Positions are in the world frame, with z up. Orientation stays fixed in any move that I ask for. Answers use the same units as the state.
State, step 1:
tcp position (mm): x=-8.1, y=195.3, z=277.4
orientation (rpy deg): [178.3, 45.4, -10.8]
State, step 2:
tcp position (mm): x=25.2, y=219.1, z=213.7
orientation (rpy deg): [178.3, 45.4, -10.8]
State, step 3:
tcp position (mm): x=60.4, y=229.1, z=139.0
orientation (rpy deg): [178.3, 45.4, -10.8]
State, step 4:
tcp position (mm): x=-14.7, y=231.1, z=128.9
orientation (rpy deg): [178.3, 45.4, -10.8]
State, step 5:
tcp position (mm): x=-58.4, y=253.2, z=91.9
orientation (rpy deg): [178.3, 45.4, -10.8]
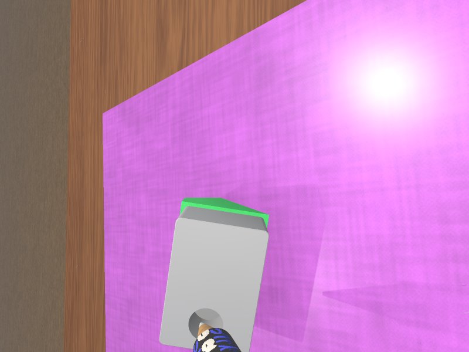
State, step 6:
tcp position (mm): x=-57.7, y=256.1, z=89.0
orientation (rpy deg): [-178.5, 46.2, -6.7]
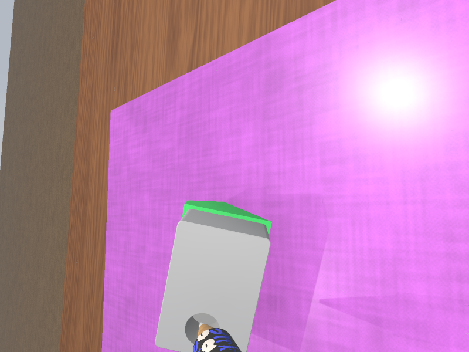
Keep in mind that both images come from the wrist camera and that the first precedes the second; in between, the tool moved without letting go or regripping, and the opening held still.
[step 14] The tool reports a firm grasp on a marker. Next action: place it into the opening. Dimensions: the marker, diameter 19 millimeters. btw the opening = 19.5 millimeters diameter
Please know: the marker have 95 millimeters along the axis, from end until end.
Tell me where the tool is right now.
x=-57.7, y=256.1, z=89.0
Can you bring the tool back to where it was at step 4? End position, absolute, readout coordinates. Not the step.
x=-14.7, y=231.1, z=128.9
